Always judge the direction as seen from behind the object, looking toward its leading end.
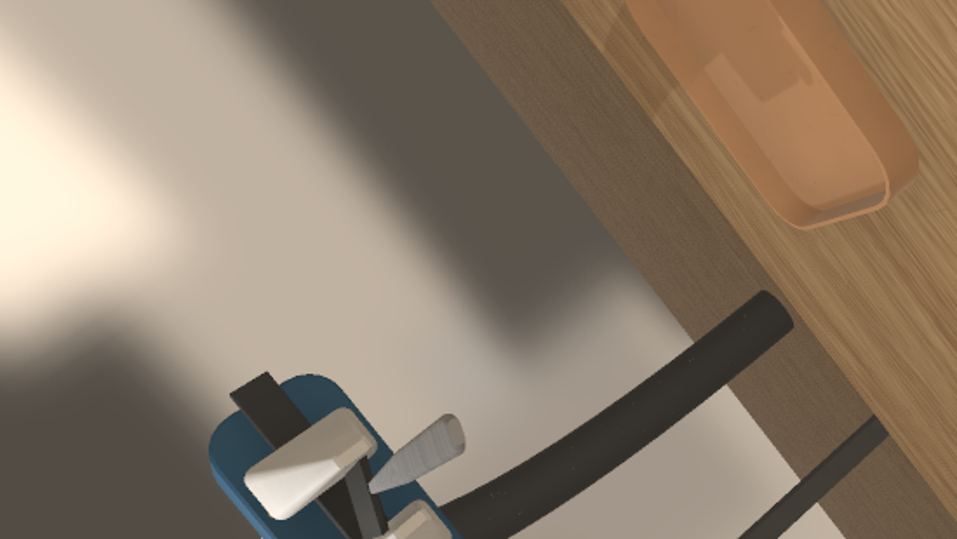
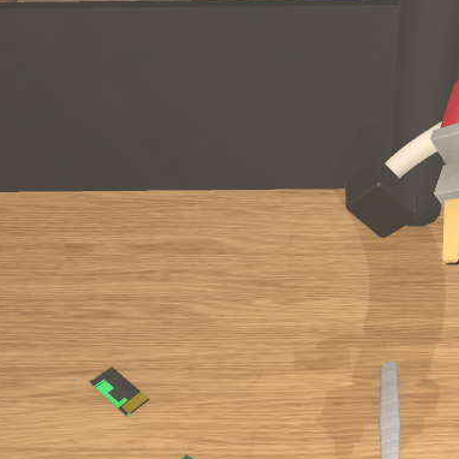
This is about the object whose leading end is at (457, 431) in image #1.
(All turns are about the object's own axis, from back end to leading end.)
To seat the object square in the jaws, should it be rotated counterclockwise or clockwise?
clockwise
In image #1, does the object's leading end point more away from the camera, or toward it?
toward
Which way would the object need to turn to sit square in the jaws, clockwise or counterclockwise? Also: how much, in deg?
clockwise, 20 degrees
